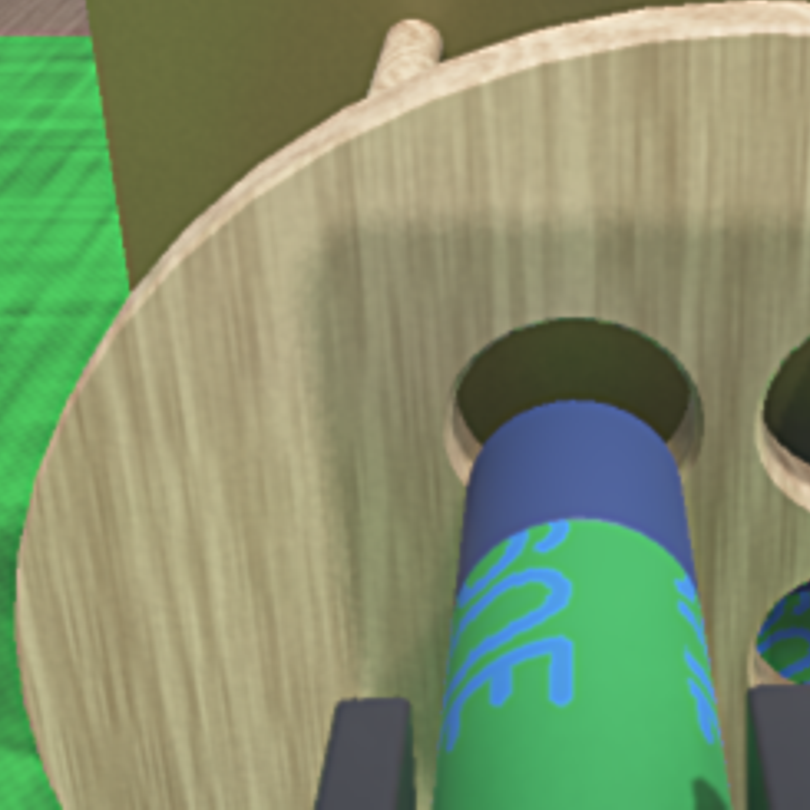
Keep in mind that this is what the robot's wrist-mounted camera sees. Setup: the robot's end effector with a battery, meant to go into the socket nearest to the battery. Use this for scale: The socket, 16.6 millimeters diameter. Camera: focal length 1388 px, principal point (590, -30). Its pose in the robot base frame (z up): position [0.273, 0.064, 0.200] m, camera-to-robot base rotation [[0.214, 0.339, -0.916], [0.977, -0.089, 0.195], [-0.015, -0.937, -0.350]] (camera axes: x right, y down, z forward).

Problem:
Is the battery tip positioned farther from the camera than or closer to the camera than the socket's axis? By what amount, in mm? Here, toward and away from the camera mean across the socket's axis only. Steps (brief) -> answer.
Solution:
Tip at (574, 496), socket at (573, 428)
Gap along the axis ≈ 3.2 mm
Pushed straight in, it lands at (574, 463)
Its miss has a component of 35.4 px farther from the camera
Scale that way ≈ 12.04 px/mm
Offset = 35.4 / 12.04 = 2.9 mm
So: Farther, 2.9 mm
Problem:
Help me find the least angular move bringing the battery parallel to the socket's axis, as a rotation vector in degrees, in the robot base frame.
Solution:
[2, 8, -1]
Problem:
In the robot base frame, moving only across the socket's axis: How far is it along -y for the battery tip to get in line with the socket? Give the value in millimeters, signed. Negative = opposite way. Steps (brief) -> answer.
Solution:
Move right ≈ 0.0 mm, along [0.20, 0.98, -0.02]
Move farther from the camera ≈ -2.9 mm, along [0.00, -0.02, -1.00]
y: 0.0 × 0.98 + -2.9 × -0.02 = 0.1 mm
So: -0.1
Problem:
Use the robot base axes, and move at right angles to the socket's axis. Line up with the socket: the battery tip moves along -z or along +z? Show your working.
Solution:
Move right ≈ 0.0 mm, along [0.20, 0.98, -0.02]
Move farther from the camera ≈ -2.9 mm, along [0.00, -0.02, -1.00]
z: 0.0 × -0.02 + -2.9 × -1.0 = 2.9 mm
So: +z
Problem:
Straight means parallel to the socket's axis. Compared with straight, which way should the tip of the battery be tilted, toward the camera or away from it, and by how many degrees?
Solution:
Toward the camera, 8°
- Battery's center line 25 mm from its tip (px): (581, 796)
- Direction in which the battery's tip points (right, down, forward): [-0.02, -0.21, 0.98]
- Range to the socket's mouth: 9.9 cm
